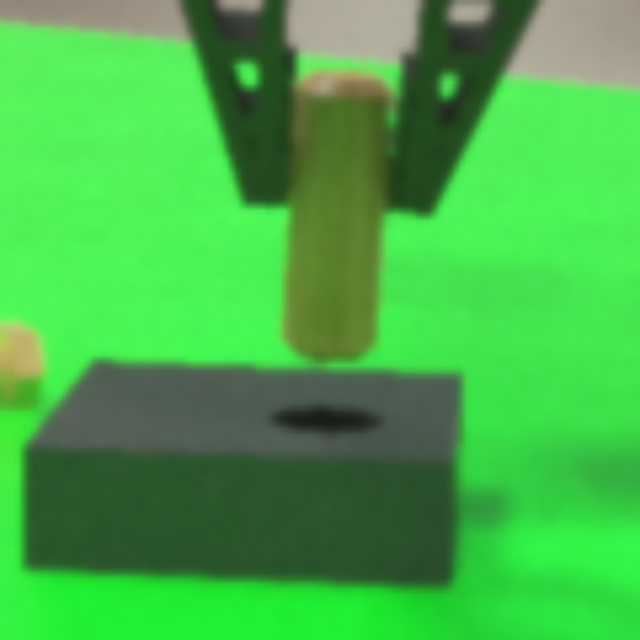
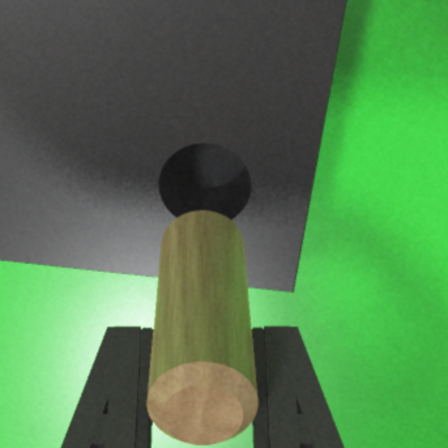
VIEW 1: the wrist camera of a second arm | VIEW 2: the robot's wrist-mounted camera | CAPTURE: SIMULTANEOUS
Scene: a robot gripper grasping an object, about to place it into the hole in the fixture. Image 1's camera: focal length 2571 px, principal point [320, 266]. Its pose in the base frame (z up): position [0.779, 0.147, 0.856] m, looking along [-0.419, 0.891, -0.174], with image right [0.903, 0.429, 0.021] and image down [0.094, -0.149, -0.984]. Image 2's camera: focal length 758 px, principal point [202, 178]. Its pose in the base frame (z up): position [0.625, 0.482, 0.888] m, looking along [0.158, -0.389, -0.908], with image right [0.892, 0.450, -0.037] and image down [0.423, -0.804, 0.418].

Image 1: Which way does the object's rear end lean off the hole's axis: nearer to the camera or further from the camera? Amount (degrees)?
Nearer, 3 deg

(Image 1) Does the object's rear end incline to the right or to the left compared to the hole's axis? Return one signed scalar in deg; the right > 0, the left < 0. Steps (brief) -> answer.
Tip at [327, 354]
30 mm back along its center line: [342, 116]
If it were straight, that would be at [333, 114]
The difference has a component of 9.5 px to the right
At about 8.19 px/mm, that's 9.5 / 8.19 = 1.2 mm
Its rear end leans asin(1.2 / 30) = 2° that way, so its tip points to the left
Answer: 2

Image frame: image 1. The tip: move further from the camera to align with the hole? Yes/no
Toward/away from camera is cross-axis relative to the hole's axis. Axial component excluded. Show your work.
Image 1: tip at [327, 354], hole at [325, 419]
Image 2: tip at [202, 240], hole at [204, 186]
Let g be the gap along the axis, d the offset away from image 1's camera, and s the offset to the right in image 1
s ≈ 0.1 mm
In image 1 it looks 8.1 mm out along the axis: 0.97 g + 0.23 d = 8.1
In image 2 it looks 8.0 mm out along the axis: 0.43 g - 0.9 d - 0.04 s = 8.0
Solving: g = 9.4 mm, d = -4.4 mm
Answer: Yes
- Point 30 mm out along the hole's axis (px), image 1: [330, 185]
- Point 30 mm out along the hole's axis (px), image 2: [196, 291]
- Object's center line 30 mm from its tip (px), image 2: [202, 382]
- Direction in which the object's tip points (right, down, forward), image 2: [0.00, -0.47, 0.88]
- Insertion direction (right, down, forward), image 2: [0.04, -0.42, 0.91]
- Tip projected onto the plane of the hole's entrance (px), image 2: [204, 211]
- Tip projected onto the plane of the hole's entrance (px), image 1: [326, 427]
